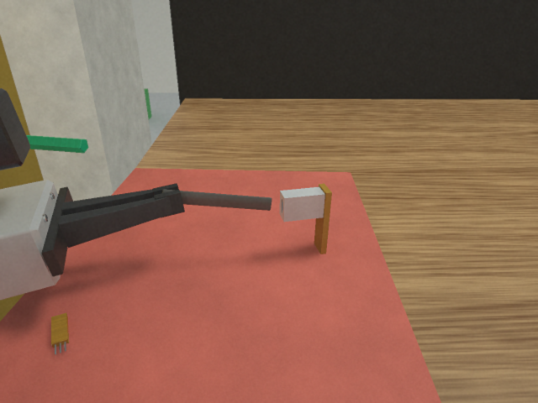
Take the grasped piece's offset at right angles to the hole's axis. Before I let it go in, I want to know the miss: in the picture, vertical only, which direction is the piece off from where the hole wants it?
Up
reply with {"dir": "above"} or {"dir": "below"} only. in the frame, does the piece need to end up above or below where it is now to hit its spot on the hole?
{"dir": "below"}
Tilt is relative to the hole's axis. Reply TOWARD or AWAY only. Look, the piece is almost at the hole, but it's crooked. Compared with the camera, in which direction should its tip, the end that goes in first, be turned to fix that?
AWAY
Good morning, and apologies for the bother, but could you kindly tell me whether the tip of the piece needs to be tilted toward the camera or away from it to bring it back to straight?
Away
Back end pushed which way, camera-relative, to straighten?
Toward the camera.
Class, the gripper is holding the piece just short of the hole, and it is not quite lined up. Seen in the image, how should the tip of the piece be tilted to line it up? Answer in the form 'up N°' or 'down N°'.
up 10°
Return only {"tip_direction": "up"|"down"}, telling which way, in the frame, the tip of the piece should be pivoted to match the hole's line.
{"tip_direction": "up"}
